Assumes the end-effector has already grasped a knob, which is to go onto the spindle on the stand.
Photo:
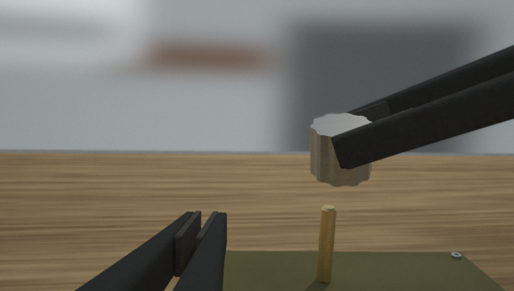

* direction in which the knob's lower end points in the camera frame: [0.06, 0.89, 0.45]
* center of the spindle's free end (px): [329, 206]

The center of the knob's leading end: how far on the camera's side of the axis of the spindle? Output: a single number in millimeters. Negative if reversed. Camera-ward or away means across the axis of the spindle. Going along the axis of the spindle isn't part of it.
-0.9

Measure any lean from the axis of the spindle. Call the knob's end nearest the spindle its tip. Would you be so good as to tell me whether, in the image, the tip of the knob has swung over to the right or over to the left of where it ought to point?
It has swung 2° over to the right.
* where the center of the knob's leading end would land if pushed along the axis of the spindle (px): [337, 206]
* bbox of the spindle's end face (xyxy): [323, 204, 334, 208]
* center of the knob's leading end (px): [340, 170]

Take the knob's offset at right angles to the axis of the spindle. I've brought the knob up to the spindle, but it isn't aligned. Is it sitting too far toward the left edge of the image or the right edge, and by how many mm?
The right edge, 3.2 mm

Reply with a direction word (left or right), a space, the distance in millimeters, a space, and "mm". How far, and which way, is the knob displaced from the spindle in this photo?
right 3.2 mm

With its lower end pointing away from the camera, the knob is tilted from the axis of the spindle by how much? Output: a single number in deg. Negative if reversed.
16

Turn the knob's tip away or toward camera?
toward
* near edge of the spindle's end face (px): [328, 208]
